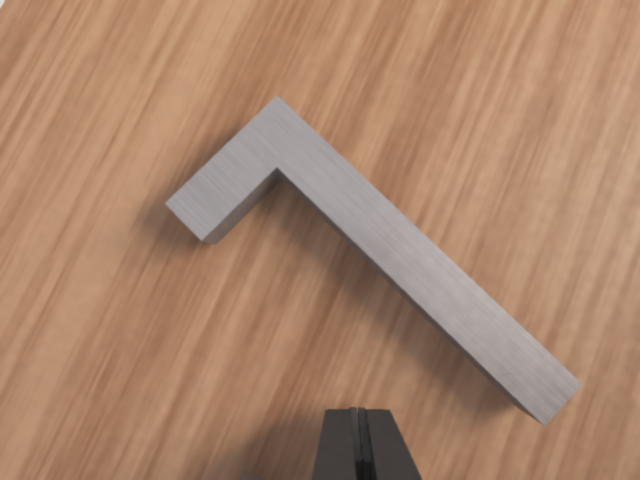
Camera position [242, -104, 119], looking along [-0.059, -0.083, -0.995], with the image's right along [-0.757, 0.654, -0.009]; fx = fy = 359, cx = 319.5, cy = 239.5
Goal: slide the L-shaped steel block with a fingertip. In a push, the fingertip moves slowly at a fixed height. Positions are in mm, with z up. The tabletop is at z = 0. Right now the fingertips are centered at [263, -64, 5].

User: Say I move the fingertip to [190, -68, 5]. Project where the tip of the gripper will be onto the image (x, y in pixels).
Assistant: [520, 255]

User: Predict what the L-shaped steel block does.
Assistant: It slides, and turns counterclockwise by about 30° (seen from above).

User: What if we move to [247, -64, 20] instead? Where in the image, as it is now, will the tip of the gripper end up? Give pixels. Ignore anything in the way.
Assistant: [406, 402]
